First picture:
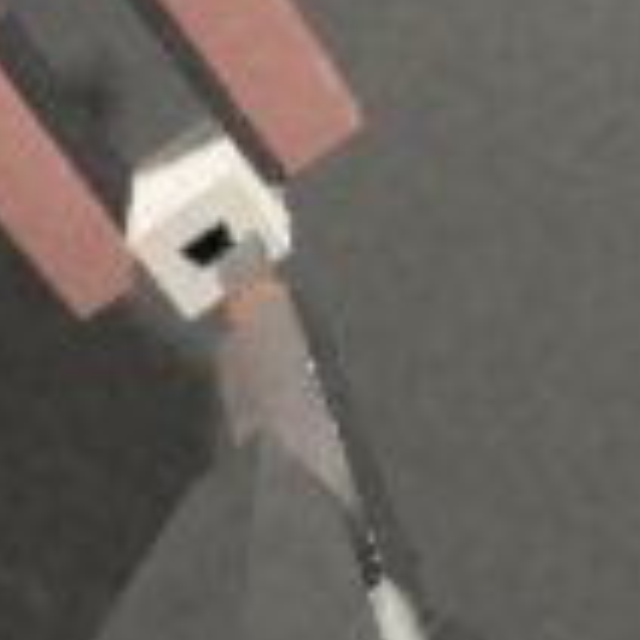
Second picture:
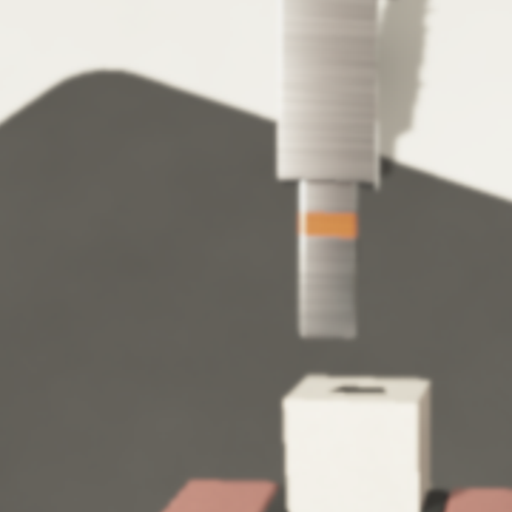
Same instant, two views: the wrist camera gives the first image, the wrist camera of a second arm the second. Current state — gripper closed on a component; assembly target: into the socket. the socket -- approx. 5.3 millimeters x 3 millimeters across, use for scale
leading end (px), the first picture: (243, 254)
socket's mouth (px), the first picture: (209, 246)
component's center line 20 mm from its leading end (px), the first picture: (280, 372)
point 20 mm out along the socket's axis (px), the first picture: (211, 326)
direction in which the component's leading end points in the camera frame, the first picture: [-0.17, -0.47, 0.87]
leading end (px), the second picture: (328, 337)
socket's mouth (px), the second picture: (359, 389)
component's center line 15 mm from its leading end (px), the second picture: (329, 170)
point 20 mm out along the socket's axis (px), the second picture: (354, 166)
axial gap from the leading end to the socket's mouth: 4.6 mm
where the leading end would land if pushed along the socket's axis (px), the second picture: (330, 386)
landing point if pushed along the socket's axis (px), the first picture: (242, 237)

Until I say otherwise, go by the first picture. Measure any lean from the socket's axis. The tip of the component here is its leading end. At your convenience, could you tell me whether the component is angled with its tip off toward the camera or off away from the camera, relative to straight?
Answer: Toward

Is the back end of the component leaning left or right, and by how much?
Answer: Right, 7°

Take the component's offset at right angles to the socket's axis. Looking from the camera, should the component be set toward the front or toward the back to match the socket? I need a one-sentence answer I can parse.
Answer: It should be set toward the back.

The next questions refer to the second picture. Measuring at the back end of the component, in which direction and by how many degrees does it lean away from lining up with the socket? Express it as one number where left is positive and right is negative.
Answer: -2°
